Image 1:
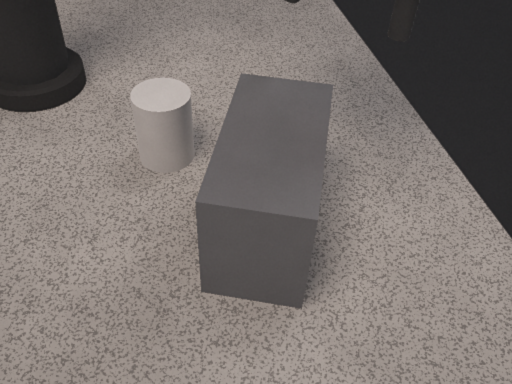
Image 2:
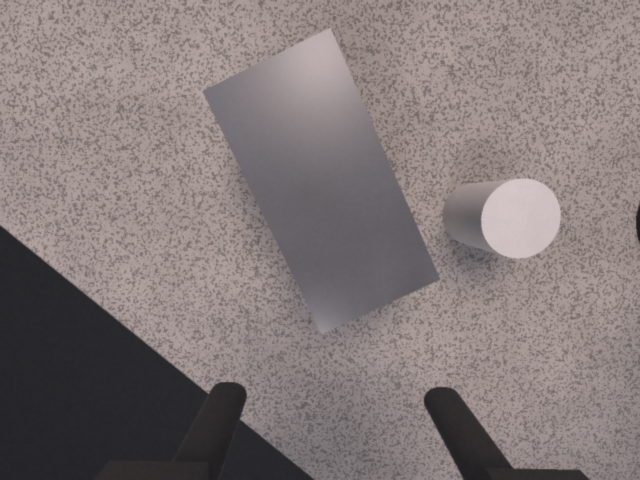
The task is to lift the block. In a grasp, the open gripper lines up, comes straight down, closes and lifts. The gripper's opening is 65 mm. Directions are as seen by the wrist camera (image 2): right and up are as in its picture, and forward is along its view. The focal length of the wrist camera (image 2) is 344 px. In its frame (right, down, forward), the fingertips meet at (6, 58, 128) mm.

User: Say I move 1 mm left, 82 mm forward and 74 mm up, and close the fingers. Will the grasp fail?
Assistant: Yes
